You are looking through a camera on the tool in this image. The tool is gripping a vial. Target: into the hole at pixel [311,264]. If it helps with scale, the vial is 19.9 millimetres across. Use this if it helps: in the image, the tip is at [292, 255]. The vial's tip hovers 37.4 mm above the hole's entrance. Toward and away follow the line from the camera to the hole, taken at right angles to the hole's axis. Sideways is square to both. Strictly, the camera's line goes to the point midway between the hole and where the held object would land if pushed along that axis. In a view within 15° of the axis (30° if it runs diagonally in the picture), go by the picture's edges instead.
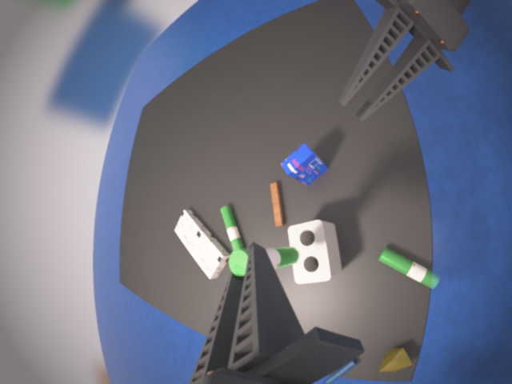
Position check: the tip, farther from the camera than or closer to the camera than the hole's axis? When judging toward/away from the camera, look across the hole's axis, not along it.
Farther
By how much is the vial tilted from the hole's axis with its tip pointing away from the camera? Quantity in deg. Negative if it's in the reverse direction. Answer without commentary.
0
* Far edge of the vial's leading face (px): [285, 257]
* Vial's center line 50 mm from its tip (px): [269, 259]
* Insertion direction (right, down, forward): [0.57, 0.19, 0.80]
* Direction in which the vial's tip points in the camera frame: [0.57, 0.19, 0.80]
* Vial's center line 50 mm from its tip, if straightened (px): [269, 259]
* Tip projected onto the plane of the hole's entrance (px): [304, 253]
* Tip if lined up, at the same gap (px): [299, 268]
